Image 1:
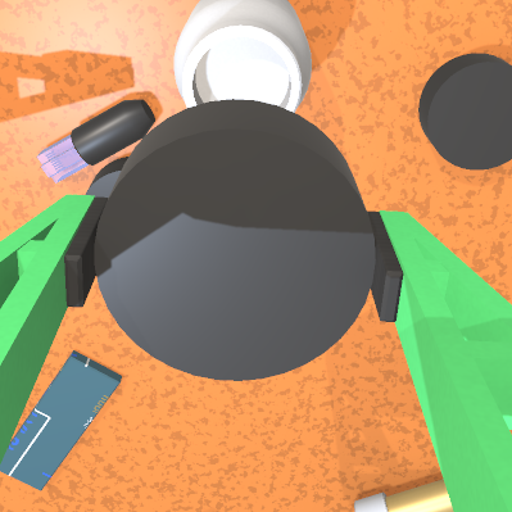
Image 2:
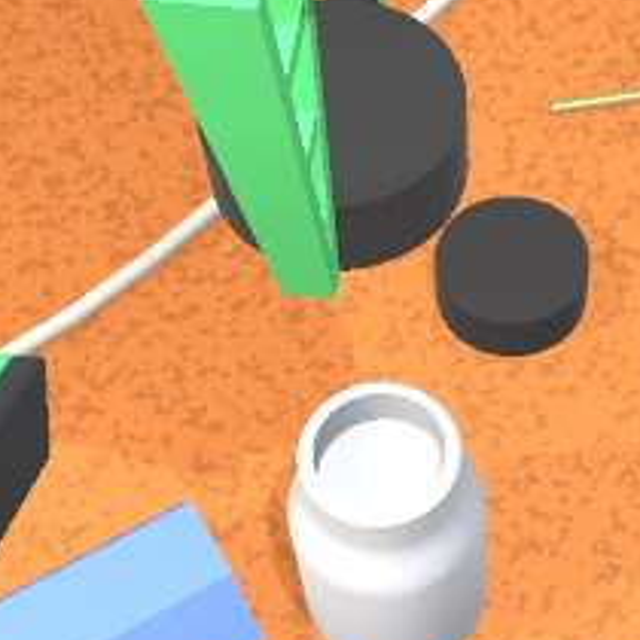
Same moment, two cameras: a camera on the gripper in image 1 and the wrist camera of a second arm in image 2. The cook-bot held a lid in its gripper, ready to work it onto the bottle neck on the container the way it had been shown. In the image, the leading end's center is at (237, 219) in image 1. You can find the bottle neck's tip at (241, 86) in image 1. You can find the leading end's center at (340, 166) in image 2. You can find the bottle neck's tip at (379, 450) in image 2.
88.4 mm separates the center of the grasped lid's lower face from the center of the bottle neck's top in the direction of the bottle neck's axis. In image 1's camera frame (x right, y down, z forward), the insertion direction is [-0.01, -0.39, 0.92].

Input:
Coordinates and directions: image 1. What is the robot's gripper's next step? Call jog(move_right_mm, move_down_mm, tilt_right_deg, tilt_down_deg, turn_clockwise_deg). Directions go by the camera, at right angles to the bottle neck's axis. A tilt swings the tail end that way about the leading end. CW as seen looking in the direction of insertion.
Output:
jog(-0.3, 0.5, 0, 0, 0)
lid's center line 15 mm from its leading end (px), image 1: (235, 263)
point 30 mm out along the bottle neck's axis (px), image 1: (240, 118)
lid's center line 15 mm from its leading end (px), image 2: (331, 100)
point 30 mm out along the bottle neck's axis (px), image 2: (369, 371)
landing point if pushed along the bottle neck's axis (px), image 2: (377, 449)
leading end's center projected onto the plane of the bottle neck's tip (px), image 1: (243, 85)
